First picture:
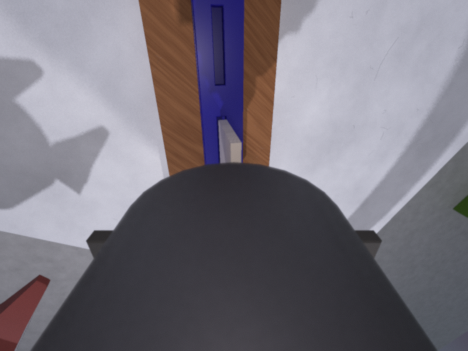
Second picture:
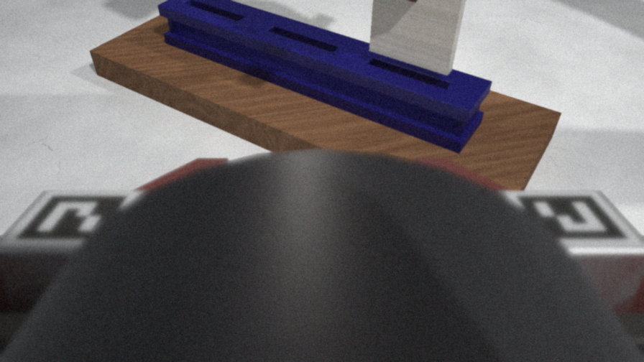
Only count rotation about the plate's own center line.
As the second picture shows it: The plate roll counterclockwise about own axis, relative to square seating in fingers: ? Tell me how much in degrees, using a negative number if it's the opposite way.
1
